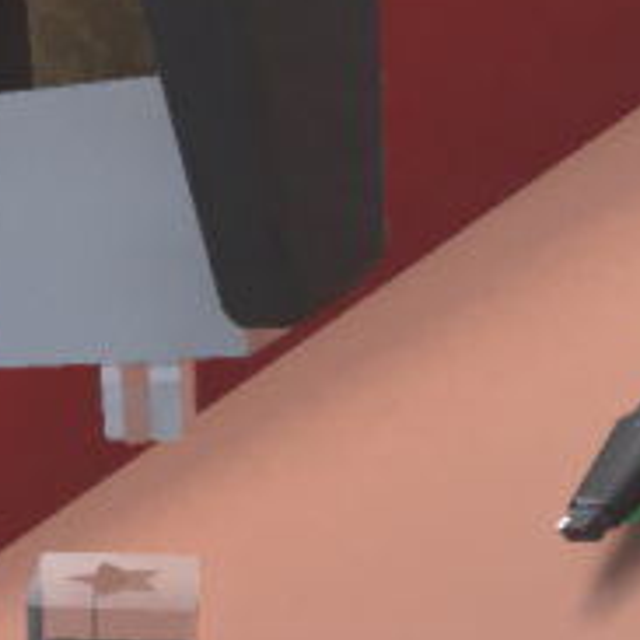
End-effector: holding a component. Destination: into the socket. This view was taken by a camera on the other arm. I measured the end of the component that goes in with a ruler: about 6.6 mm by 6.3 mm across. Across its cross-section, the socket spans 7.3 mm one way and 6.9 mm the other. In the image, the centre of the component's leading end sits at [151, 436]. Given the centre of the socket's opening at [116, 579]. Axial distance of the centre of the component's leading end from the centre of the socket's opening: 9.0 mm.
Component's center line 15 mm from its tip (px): [138, 202]
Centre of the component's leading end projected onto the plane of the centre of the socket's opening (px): [149, 558]

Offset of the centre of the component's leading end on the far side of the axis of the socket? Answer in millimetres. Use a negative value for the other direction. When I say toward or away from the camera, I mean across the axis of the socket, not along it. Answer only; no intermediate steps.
+5

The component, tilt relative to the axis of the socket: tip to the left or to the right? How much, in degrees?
5 degrees right

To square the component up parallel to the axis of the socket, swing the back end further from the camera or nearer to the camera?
Nearer

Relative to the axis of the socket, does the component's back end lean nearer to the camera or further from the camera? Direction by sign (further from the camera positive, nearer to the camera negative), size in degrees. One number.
+5

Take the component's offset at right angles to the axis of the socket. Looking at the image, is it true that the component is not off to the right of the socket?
No

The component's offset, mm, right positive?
2 mm
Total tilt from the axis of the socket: 7 degrees
